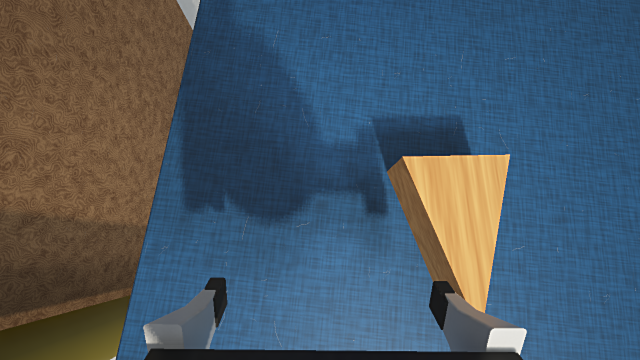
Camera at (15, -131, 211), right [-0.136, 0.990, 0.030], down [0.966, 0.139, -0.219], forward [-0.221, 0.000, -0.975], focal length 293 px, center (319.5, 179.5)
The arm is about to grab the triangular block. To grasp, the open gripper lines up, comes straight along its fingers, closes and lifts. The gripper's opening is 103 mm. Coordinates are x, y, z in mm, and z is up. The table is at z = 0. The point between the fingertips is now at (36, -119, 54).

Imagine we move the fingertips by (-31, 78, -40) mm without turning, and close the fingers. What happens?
It's held firmly, and lifts cleanly.

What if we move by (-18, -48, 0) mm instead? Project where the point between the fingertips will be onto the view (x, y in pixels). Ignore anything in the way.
(241, 243)

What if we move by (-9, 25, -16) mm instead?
(373, 276)

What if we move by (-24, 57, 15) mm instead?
(457, 261)

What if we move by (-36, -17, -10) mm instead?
(306, 218)
